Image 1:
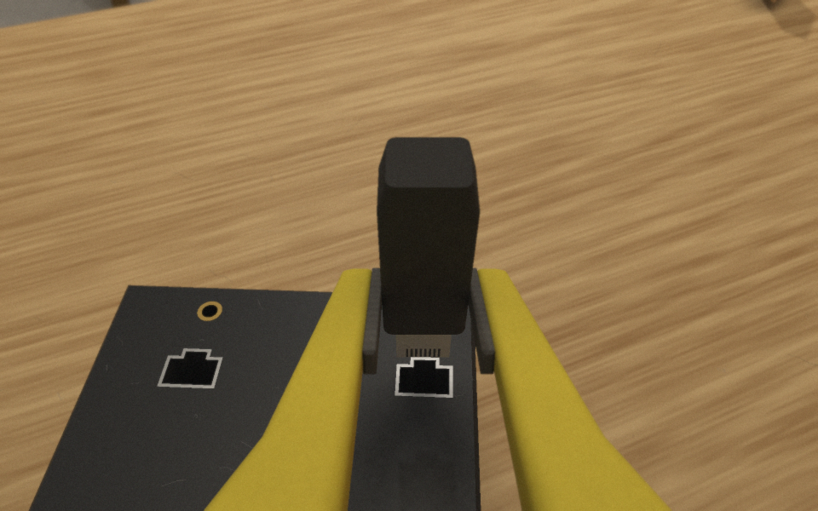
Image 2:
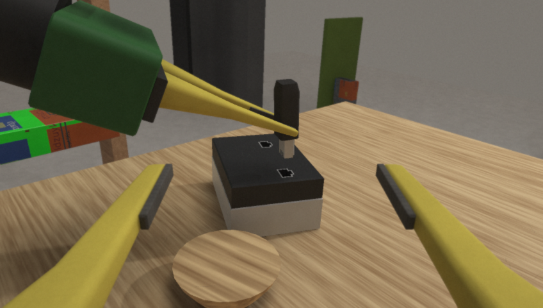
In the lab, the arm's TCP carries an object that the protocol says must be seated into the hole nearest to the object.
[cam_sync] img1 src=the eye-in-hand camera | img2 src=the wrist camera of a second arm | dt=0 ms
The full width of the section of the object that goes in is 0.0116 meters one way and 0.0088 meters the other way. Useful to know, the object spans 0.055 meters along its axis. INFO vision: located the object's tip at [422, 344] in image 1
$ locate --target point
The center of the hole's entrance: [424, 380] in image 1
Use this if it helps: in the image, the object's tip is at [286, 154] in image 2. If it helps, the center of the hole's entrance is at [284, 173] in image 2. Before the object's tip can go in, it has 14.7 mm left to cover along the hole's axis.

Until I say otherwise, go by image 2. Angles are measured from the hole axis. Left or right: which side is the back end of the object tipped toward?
Left
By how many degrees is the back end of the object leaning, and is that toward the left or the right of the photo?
3°, toward the left.
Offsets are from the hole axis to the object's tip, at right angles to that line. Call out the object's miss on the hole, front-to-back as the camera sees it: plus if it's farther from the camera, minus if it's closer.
+0.8 mm
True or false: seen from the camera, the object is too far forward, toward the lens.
False
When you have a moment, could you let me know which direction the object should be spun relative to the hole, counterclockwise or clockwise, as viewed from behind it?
Clockwise
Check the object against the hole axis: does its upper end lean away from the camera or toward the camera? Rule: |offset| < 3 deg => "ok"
ok
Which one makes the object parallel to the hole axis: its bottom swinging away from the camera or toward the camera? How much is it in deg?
toward, 1 deg
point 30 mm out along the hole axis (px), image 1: [427, 304]
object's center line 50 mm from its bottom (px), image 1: [427, 184]
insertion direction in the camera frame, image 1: [0.00, 0.67, 0.75]
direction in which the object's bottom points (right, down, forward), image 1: [0.00, 0.63, 0.78]
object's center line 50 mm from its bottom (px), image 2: [286, 88]
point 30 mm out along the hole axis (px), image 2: [286, 136]
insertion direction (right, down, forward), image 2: [-0.03, 0.91, 0.41]
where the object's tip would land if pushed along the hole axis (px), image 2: [285, 172]
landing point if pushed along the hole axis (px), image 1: [421, 378]
